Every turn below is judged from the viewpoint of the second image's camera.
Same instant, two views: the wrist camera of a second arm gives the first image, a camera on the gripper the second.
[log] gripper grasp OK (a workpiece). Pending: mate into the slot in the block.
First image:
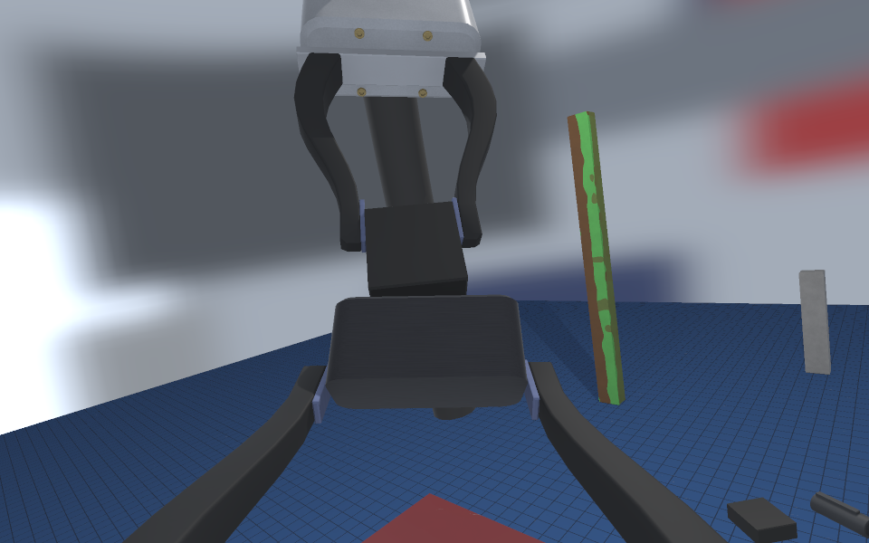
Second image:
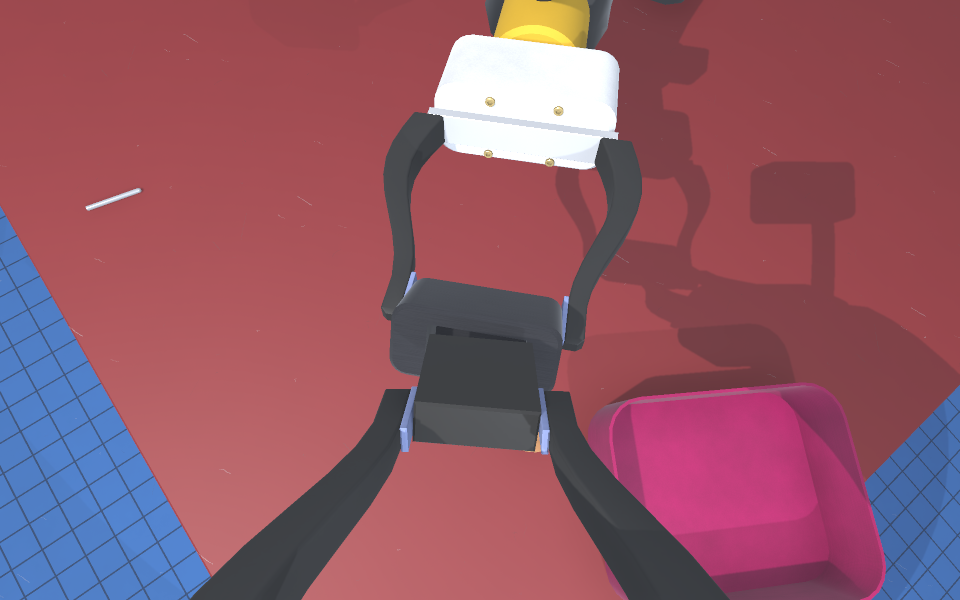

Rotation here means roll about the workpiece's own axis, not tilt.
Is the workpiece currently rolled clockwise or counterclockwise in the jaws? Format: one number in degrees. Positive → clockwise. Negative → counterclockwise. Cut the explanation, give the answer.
5
